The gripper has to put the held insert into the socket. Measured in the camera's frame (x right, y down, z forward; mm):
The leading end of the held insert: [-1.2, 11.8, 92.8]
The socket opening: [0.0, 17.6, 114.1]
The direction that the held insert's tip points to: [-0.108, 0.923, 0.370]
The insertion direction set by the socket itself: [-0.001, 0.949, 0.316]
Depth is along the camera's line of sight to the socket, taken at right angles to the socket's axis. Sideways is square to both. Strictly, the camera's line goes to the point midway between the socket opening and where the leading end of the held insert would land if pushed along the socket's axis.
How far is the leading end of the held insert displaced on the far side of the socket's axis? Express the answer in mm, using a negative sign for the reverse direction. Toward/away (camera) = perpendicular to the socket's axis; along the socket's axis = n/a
-18.4
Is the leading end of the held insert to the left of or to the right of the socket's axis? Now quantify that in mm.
Left, 1.3 mm
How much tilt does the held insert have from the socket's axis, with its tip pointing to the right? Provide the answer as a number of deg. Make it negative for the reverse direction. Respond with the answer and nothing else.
-6
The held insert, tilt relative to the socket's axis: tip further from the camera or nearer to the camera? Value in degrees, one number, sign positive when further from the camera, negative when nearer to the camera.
3
